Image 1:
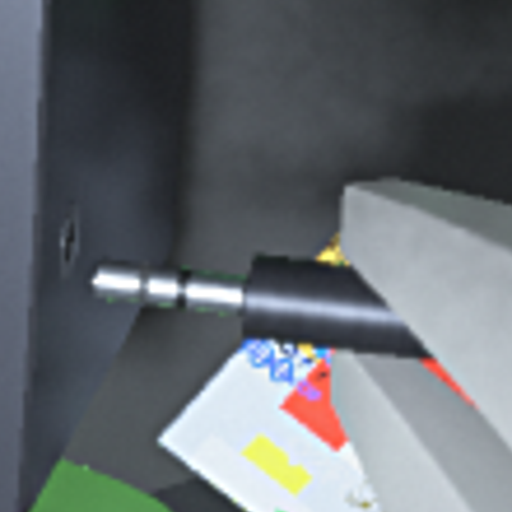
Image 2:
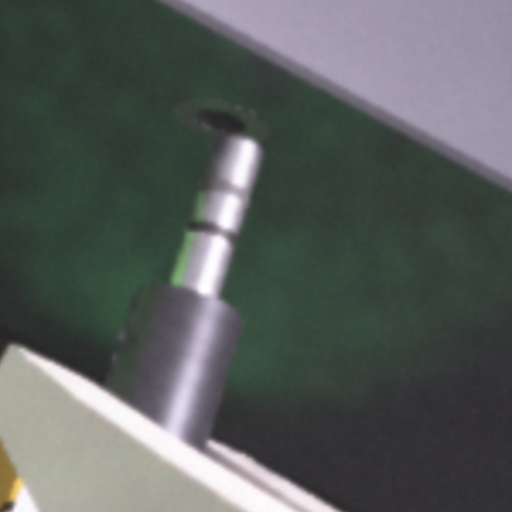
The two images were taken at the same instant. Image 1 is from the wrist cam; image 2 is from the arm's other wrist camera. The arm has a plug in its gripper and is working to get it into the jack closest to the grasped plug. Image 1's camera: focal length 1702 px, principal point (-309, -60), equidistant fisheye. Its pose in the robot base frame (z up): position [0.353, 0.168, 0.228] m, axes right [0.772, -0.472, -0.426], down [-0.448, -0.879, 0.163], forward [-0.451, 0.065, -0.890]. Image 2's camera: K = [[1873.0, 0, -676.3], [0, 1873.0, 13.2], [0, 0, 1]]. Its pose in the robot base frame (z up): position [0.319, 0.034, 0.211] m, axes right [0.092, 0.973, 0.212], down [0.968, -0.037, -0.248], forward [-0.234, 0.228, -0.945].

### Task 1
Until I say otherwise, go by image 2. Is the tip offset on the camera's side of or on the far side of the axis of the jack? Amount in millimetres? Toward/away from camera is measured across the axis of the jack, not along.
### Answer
camera's side, 4.9 mm
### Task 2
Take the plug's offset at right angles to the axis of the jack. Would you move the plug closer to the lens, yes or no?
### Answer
No
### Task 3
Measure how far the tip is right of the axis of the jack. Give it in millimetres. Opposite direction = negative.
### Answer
1.7
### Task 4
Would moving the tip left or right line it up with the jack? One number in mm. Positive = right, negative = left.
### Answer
-1.7
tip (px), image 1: (94, 277)
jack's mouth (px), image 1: (69, 242)
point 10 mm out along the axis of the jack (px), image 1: (176, 254)
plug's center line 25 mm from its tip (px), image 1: (373, 310)
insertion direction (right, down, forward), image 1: [-0.90, -0.06, 0.42]
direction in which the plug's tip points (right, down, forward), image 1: [-0.91, -0.07, 0.42]
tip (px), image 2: (239, 141)
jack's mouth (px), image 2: (220, 121)
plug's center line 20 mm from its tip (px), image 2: (165, 380)
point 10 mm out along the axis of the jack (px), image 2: (186, 233)
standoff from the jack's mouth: 3.5 mm
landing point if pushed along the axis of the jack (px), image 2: (251, 101)
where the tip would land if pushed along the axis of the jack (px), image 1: (55, 272)
